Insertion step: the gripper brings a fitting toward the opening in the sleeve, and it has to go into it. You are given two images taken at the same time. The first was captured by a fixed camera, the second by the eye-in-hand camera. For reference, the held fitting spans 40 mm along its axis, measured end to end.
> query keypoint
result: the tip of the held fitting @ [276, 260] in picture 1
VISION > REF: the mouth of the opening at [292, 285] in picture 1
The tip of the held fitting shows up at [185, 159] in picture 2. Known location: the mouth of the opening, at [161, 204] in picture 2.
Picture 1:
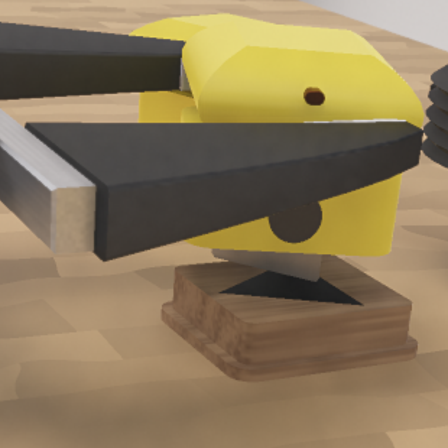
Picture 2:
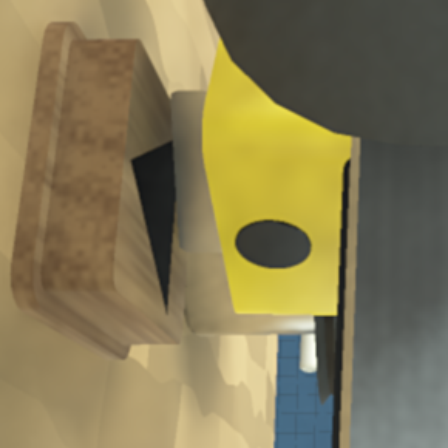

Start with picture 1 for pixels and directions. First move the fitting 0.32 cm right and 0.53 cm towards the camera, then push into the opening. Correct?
No. Turn the fitting 21° counterclockwise, as seen from its tail end. Then make that move, and push it straight in.
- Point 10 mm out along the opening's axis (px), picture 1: [297, 231]
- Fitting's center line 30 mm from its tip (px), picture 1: [294, 95]
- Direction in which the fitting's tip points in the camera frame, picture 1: [-0.10, 0.87, 0.48]
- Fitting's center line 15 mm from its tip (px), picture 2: [300, 162]
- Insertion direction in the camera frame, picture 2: [-1.00, 0.01, -0.03]
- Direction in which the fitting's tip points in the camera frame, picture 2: [-1.00, -0.02, -0.02]
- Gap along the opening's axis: 0.26 cm
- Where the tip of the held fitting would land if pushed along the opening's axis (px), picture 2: [164, 159]
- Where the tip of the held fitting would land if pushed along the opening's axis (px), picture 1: [275, 274]
